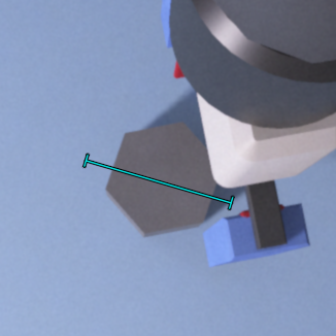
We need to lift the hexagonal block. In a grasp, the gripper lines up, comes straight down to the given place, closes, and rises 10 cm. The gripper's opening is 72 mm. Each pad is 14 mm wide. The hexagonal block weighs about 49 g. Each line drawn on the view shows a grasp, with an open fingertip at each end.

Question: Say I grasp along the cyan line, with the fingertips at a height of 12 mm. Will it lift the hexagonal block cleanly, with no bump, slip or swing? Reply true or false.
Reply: true
